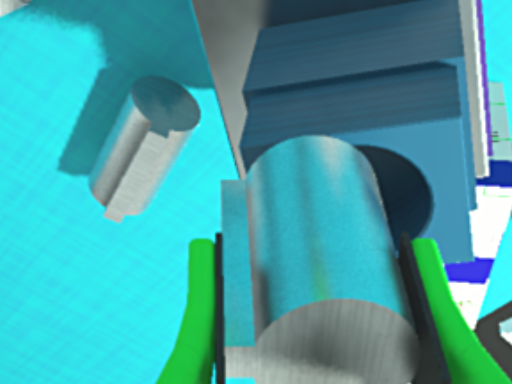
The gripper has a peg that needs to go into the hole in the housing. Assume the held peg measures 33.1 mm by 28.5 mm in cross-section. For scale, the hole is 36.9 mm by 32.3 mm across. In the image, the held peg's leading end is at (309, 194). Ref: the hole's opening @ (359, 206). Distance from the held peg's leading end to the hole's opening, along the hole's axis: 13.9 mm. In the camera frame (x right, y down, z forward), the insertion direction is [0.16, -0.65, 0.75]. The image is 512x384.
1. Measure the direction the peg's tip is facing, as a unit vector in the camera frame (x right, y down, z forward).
[0.00, -0.64, 0.77]

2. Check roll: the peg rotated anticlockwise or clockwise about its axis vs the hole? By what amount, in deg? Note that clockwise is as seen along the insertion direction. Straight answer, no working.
clockwise, 15 degrees

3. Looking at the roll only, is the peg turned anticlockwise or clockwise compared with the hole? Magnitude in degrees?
clockwise, 15 degrees

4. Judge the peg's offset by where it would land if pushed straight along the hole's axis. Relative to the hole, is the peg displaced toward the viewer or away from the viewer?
Toward the viewer

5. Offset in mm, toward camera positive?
12 mm

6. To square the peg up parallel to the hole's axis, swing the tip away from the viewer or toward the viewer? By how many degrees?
toward, 1 degree

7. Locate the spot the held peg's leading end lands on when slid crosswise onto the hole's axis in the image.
(357, 243)

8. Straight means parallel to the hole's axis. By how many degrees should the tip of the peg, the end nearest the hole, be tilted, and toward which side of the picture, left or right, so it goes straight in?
10° to the right

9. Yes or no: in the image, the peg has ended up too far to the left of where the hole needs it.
Yes

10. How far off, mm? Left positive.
11 mm

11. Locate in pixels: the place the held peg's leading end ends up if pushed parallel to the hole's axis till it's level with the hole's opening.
(314, 158)
